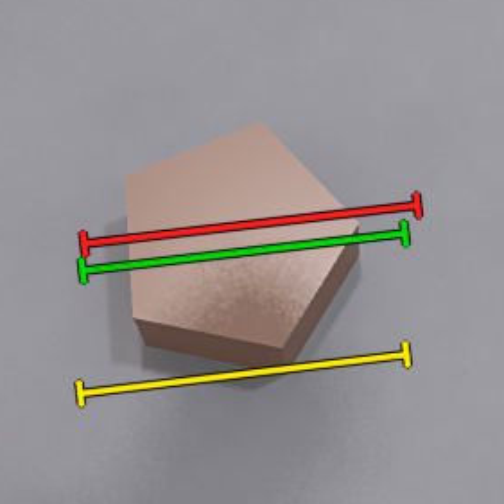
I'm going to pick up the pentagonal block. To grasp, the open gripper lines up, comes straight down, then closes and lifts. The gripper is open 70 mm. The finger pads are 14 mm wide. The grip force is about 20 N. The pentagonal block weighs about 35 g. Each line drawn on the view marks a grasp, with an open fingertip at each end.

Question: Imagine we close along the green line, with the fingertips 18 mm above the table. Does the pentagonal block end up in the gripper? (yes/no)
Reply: yes
